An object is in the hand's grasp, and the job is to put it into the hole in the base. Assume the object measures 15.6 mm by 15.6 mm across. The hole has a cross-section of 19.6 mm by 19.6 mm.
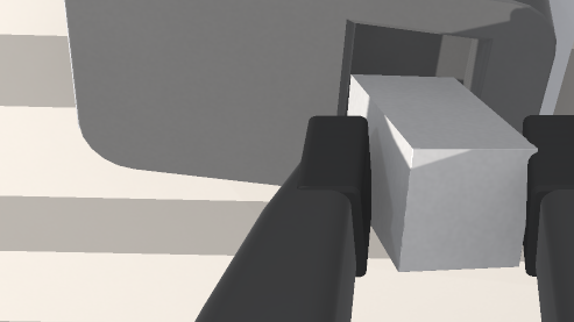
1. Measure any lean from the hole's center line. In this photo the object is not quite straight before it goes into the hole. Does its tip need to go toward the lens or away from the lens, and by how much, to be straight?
Toward the lens, 18°
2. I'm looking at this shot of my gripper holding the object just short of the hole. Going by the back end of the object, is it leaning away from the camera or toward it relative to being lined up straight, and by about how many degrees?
Toward the camera, 18°
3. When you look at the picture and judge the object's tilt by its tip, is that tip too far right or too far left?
The tip is too far left.
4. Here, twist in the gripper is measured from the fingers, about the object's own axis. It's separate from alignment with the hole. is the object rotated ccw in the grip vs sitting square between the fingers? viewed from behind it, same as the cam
no
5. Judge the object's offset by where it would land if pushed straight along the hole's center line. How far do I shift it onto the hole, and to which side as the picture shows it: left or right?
2 mm to the right
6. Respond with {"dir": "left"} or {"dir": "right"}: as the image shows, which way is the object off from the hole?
{"dir": "left"}
